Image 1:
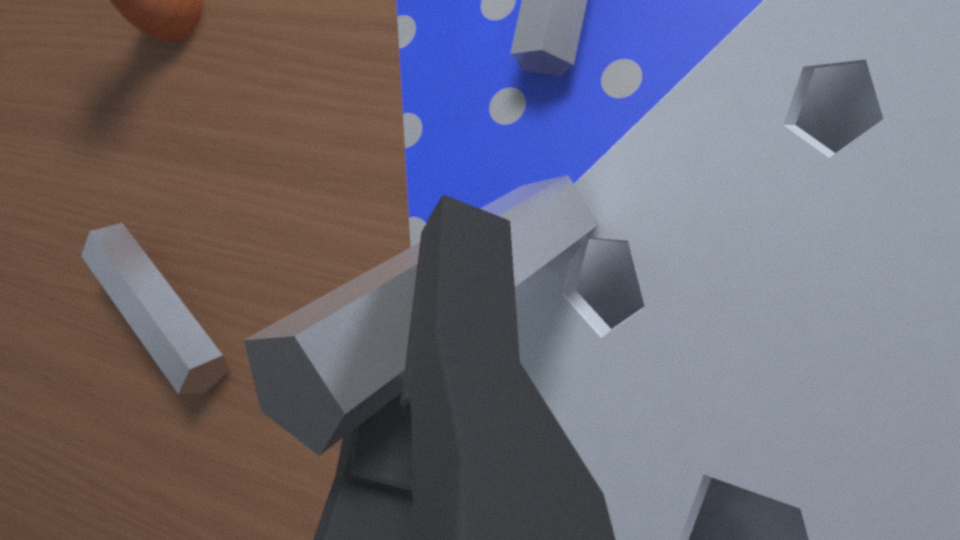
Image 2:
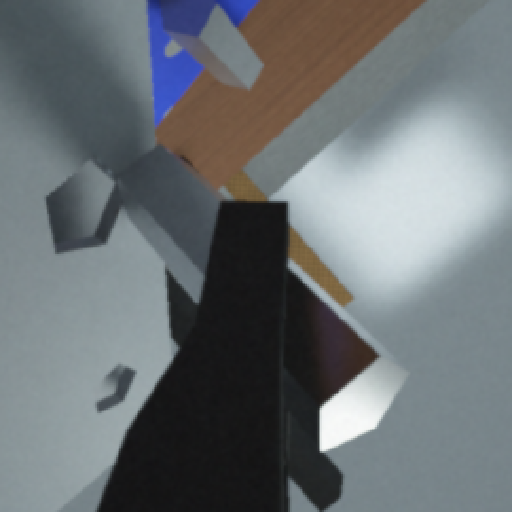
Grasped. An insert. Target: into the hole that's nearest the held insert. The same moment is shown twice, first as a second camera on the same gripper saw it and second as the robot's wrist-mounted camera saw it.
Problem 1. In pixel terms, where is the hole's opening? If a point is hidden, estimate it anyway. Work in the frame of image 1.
(601, 283)
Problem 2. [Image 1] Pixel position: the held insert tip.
(555, 217)
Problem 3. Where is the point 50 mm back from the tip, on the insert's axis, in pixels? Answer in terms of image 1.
(405, 316)
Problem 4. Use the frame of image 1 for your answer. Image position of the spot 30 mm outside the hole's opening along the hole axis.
(494, 306)
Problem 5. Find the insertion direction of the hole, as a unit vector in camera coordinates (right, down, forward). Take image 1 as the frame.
[0.76, -0.12, 0.64]
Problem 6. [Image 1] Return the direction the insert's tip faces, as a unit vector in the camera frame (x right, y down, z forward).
[0.56, -0.38, 0.73]
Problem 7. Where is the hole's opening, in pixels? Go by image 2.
(87, 208)
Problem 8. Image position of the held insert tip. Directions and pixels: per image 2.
(155, 184)
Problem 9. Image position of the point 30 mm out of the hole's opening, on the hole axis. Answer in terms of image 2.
(192, 264)
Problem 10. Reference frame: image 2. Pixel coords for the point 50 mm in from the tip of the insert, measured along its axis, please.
(277, 313)
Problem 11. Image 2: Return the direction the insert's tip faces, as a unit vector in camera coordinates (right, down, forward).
[-0.58, -0.55, 0.60]
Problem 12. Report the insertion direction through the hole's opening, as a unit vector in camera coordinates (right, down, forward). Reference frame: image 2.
[-0.82, -0.39, 0.42]
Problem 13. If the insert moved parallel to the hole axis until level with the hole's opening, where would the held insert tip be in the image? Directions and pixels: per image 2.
(146, 179)
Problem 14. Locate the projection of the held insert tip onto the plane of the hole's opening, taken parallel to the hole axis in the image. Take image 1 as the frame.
(564, 216)
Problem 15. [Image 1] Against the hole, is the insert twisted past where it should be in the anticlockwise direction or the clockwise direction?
anticlockwise
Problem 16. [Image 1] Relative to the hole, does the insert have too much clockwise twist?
No.
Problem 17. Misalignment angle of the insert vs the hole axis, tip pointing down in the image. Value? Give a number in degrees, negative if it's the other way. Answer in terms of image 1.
-16
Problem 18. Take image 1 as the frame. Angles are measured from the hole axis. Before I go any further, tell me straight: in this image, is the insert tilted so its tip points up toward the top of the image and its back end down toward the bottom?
Yes
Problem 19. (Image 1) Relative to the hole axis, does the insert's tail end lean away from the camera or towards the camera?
towards
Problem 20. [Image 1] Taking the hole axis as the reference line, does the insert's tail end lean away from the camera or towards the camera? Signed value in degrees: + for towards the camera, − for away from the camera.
+10
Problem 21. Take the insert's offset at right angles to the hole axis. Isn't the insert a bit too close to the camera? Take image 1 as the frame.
No
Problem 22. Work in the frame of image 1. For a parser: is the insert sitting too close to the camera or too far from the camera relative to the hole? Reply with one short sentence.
It is too far from the camera.
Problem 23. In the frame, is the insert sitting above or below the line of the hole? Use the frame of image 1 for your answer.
Above
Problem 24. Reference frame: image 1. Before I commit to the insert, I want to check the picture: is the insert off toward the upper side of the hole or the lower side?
It's off toward the upper side in the picture.
